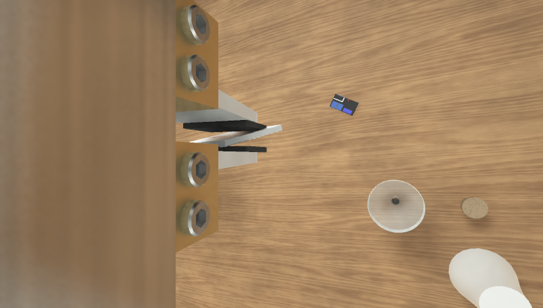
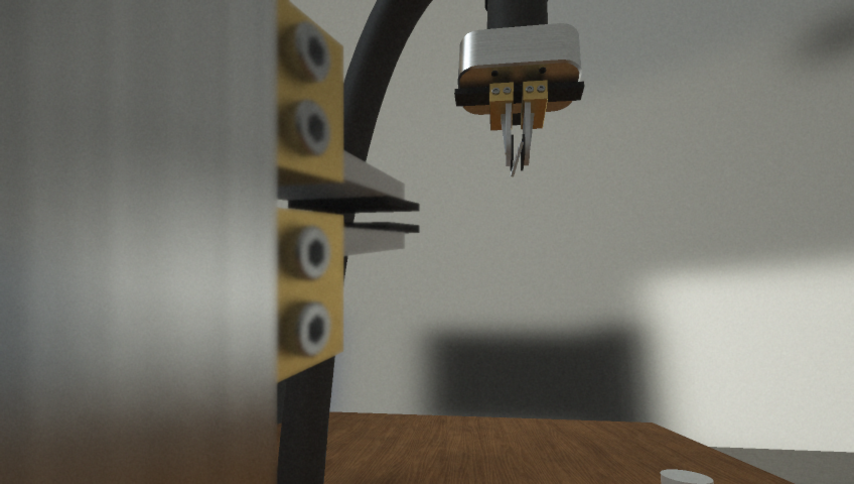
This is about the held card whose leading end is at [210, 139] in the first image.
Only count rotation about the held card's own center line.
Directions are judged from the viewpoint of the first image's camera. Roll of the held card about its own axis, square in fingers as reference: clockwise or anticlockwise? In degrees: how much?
15° anticlockwise
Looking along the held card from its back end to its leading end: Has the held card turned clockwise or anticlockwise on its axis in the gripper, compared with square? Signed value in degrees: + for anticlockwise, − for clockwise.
15
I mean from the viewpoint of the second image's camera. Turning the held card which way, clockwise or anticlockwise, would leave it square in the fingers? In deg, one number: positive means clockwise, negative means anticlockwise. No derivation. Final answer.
-15
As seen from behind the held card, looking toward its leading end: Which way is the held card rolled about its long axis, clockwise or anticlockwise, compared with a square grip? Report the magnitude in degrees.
15° anticlockwise
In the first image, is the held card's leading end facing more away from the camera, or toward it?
Away
